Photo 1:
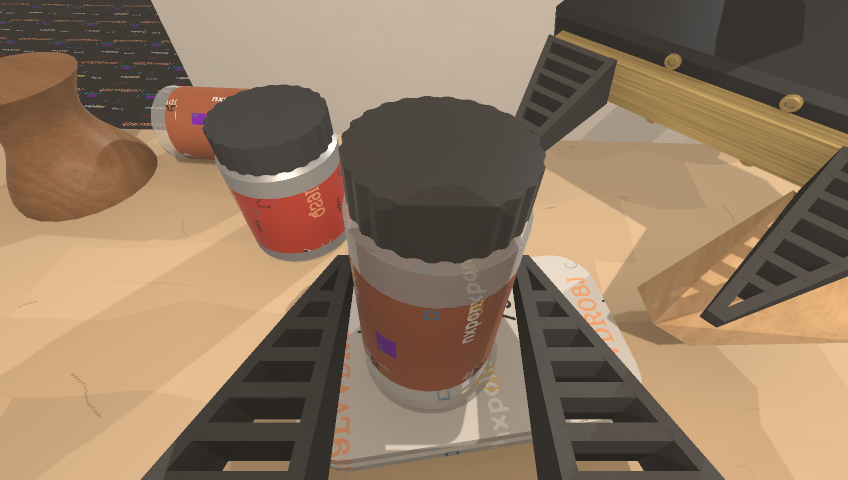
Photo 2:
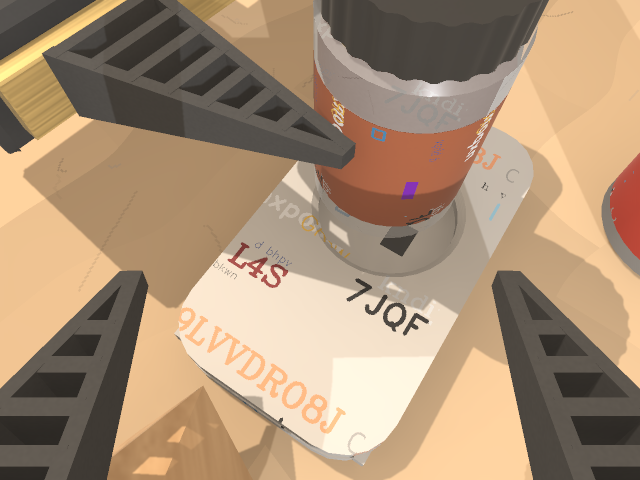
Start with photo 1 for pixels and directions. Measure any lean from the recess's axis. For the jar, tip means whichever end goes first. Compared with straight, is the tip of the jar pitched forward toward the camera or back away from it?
The tip is pitched forward toward the camera.
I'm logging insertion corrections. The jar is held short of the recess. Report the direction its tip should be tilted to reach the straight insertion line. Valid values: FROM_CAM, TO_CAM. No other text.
FROM_CAM
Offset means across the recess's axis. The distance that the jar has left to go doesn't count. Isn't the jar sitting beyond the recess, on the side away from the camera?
No
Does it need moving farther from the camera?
Yes.
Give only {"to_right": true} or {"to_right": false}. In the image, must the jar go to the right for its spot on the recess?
{"to_right": true}
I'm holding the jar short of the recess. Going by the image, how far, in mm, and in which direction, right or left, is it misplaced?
1.3 mm, left
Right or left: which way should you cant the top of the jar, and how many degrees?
Left, 3 degrees
